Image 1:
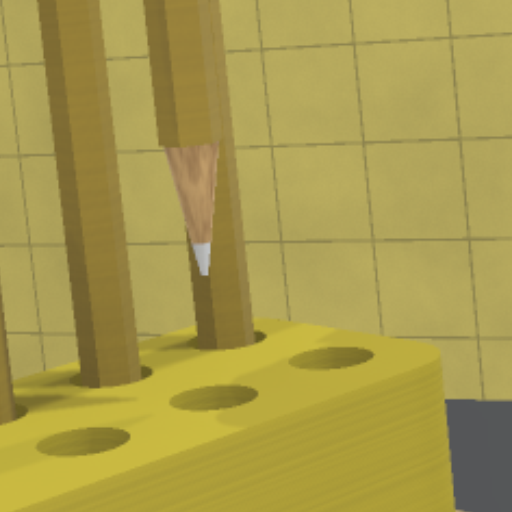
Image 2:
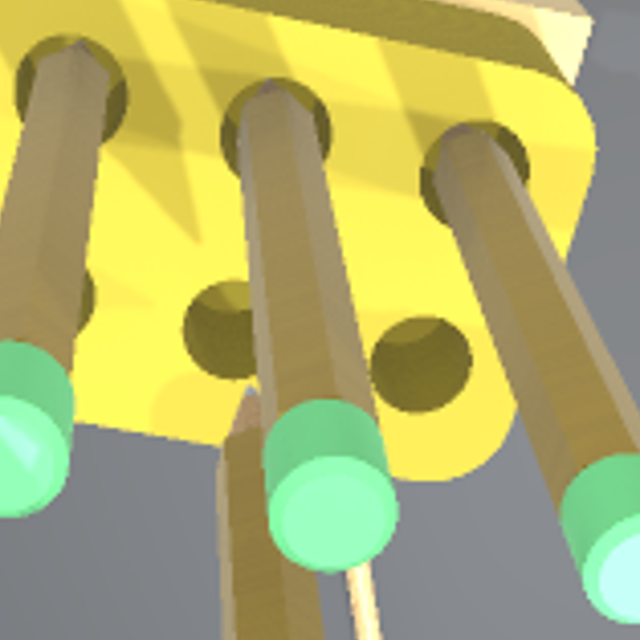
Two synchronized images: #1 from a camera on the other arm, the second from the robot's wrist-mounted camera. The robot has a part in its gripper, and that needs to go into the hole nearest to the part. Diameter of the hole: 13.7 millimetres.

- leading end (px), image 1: x=204, y=275
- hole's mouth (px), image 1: x=213, y=397
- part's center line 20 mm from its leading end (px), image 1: x=191, y=144
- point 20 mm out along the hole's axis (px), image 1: x=199, y=268
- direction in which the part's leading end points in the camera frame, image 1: [0.11, 0.99, 0.12]
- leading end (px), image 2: x=249, y=388
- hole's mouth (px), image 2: x=234, y=330
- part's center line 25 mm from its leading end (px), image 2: x=258, y=483
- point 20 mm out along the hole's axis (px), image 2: x=238, y=395
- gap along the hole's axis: 19 mm
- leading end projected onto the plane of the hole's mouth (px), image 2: x=245, y=328
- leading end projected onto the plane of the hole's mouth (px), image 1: x=217, y=395
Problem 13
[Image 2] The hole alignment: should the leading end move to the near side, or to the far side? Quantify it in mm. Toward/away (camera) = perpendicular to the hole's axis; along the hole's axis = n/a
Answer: 0 mm
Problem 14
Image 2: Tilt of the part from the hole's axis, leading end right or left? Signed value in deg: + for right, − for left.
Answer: -0.4
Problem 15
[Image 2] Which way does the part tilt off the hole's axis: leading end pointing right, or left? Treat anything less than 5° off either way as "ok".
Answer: ok
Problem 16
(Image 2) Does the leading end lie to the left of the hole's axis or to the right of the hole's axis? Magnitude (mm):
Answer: right, 1 mm
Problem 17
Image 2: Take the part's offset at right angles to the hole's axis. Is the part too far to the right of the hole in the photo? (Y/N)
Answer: Y
